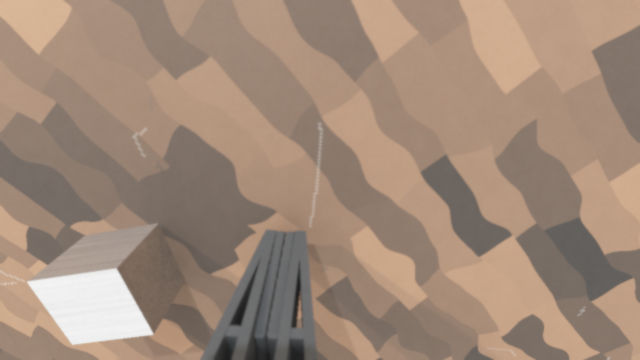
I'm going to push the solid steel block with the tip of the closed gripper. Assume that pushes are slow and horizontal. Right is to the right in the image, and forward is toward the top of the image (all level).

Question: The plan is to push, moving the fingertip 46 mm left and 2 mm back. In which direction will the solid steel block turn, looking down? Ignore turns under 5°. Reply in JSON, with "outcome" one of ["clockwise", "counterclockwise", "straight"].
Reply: {"outcome": "counterclockwise"}

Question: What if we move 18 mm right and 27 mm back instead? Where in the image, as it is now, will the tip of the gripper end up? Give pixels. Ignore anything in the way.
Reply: (347, 317)

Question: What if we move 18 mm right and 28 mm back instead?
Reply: (350, 321)

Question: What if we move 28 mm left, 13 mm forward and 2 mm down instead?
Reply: (179, 198)

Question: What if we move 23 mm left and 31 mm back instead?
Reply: (216, 325)
